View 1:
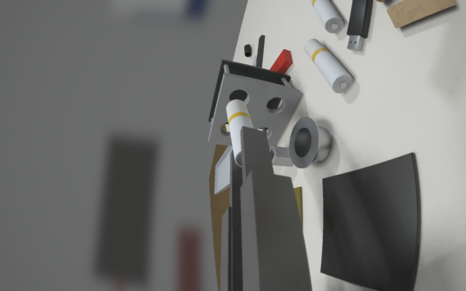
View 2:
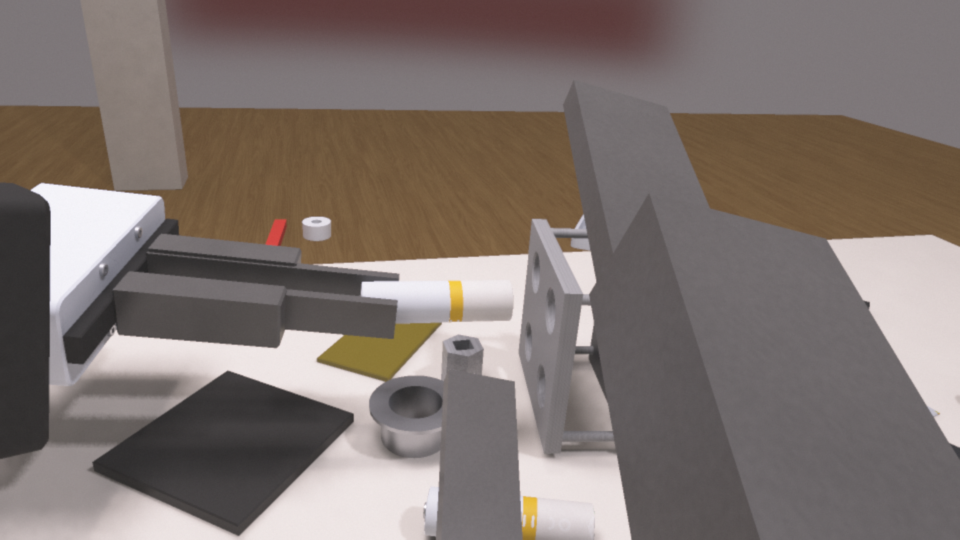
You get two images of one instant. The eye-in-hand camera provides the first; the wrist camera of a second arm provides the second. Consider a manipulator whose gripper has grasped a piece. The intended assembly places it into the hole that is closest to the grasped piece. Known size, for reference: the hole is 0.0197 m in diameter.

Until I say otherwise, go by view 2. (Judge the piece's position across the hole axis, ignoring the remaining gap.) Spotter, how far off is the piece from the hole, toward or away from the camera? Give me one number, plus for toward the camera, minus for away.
+2.5 mm
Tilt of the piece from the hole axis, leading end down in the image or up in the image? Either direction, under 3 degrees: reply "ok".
ok
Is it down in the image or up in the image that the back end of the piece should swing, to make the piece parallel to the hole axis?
up
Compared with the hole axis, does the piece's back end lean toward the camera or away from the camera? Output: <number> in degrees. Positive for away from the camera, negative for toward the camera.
-3
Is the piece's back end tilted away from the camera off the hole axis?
no
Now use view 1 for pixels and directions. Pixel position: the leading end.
(236, 108)
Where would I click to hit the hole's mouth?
(238, 98)
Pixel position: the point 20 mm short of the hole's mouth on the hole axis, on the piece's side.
(241, 109)
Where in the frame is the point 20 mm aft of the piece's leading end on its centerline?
(239, 120)
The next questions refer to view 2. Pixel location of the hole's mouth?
(550, 310)
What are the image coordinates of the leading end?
(509, 300)
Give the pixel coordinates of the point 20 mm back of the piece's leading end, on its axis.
(465, 301)
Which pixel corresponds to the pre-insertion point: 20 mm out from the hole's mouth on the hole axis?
(506, 310)
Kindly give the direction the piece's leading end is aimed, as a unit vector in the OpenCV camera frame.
[0.99, -0.01, 0.16]
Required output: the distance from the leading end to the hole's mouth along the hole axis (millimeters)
19.0 mm
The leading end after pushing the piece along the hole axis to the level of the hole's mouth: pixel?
(551, 301)
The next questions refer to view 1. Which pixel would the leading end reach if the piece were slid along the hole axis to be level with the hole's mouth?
(234, 97)
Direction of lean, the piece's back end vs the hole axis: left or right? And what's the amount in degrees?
right, 2 degrees
